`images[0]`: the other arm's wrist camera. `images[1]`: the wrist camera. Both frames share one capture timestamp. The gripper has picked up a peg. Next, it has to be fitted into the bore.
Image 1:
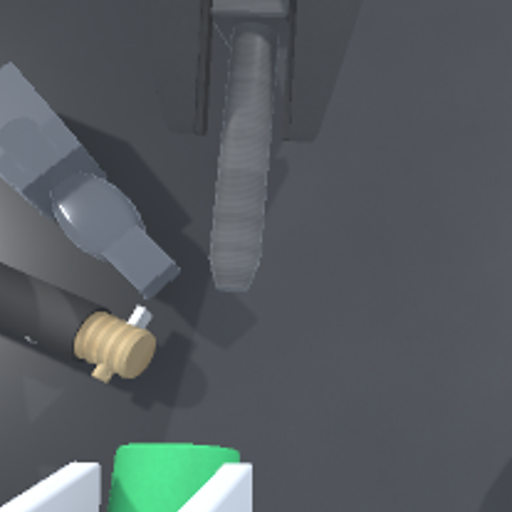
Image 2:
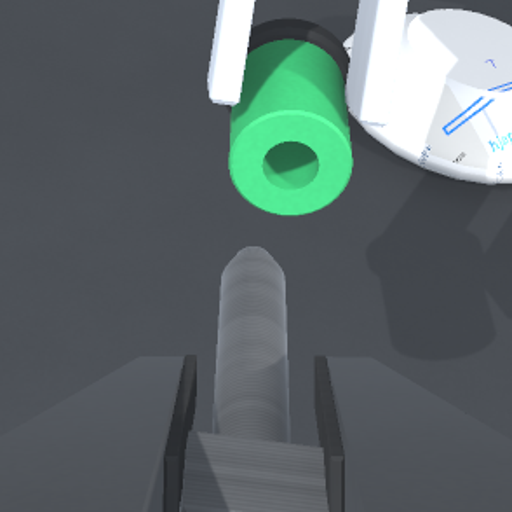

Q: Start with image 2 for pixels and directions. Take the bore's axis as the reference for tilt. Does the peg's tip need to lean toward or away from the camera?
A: It needs to lean toward the camera.
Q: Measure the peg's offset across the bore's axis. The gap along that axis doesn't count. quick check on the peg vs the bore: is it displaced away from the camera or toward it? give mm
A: toward the camera, 1.0 mm
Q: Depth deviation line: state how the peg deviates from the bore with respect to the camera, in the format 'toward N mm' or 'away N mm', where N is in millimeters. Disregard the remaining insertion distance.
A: toward 1.0 mm
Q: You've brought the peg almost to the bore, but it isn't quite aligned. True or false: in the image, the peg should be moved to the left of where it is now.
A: False
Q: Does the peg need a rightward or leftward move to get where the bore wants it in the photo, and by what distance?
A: Rightward, 4.6 mm
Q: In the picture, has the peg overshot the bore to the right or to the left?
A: It has overshot to the left.
